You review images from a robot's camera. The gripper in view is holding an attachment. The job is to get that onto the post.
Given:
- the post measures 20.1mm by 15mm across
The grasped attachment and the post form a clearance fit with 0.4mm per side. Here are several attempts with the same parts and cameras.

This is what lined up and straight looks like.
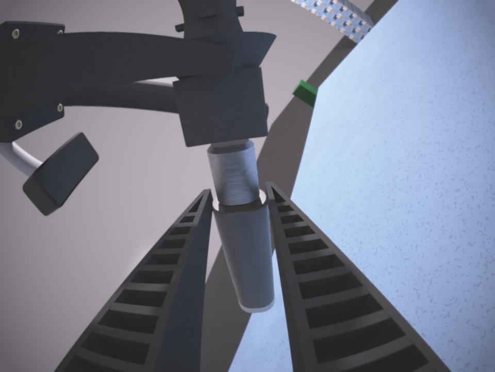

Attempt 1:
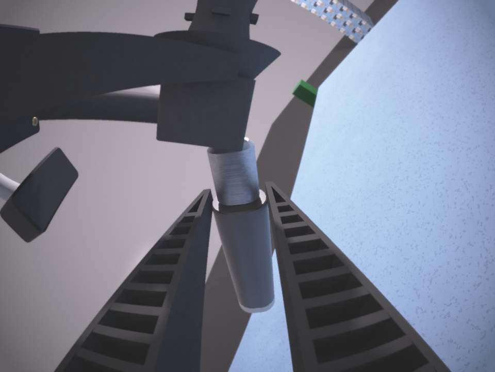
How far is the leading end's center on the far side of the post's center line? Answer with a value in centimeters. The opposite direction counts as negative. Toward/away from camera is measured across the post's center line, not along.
-0.4

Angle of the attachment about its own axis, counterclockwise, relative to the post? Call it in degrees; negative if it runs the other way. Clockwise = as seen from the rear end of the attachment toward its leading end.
2.1

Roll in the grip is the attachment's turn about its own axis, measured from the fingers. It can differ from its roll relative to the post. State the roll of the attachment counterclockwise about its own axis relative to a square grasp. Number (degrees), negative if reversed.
-7.0

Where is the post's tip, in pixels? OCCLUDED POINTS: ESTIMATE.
(229, 141)

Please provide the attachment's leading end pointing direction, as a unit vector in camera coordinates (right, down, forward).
[-0.18, 0.88, 0.44]

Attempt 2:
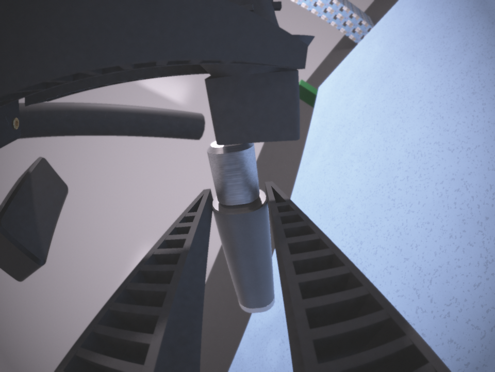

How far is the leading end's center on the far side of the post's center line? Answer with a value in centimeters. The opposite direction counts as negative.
-0.1

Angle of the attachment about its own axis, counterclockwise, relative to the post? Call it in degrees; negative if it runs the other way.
-6.1

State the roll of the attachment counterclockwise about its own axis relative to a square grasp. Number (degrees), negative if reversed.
-28.7

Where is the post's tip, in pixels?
(229, 141)

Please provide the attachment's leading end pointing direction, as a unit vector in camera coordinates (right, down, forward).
[0.11, 0.80, 0.59]

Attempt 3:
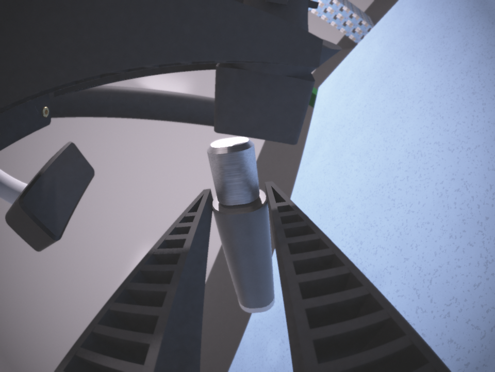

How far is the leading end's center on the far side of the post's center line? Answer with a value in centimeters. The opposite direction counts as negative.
-0.1

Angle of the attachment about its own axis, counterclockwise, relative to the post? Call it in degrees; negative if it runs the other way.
-8.3

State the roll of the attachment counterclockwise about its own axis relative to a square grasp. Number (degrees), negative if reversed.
-15.4

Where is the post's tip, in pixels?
(229, 141)

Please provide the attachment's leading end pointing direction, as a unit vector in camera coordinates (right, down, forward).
[-0.10, 0.68, 0.73]

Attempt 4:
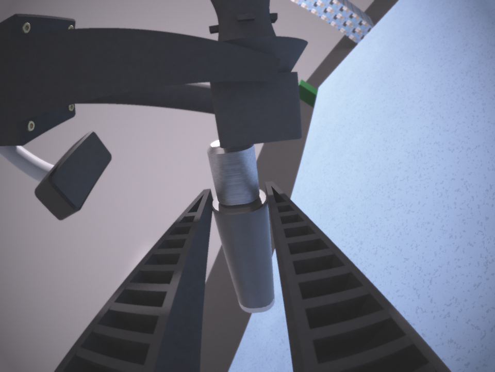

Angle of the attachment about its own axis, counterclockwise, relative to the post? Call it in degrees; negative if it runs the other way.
2.5

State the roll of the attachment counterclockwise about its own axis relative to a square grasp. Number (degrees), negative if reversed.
0.0

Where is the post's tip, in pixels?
(229, 141)

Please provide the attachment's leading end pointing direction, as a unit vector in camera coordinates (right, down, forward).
[0.12, 0.89, 0.45]

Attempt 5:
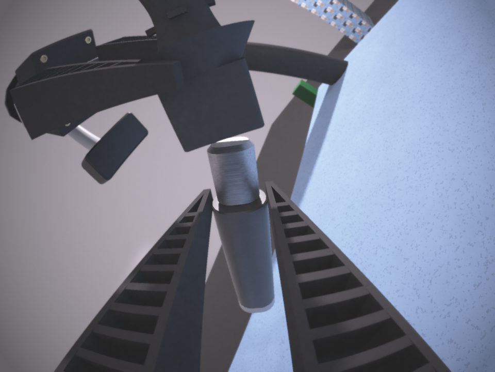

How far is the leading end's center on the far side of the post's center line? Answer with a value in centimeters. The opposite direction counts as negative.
-0.1

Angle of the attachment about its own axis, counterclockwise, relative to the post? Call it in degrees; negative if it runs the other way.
2.8

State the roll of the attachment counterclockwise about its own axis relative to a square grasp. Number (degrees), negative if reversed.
28.7

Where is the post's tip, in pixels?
(229, 141)

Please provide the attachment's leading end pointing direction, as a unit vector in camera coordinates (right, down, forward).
[0.28, 0.75, 0.60]

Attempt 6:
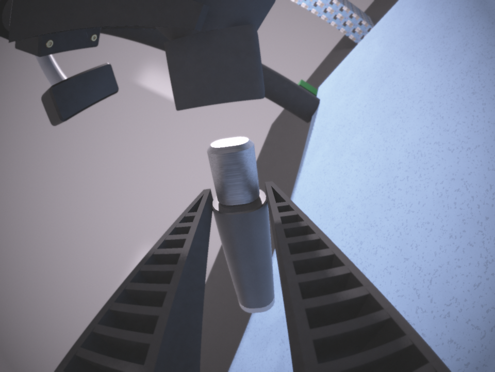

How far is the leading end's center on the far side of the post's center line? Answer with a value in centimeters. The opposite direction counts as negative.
-0.3

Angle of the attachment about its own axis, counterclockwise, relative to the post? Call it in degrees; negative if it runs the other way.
-6.2

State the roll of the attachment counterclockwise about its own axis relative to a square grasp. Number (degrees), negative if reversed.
13.6

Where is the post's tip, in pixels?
(229, 141)

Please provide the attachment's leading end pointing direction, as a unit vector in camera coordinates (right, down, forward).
[0.12, 0.86, 0.49]

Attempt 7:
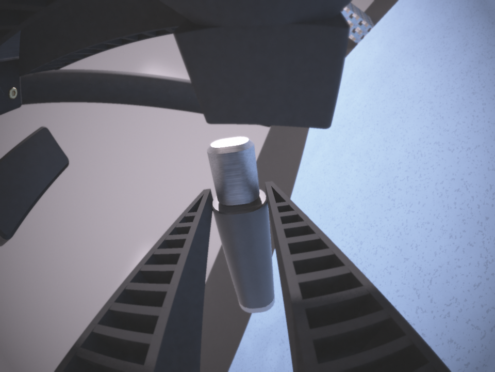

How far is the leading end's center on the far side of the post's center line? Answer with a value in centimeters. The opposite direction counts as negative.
-2.7

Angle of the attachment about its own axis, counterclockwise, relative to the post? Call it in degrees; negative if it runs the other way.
-14.8

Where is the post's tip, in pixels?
(229, 141)

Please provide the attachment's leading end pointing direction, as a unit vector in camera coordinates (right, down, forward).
[0.13, 0.47, 0.87]
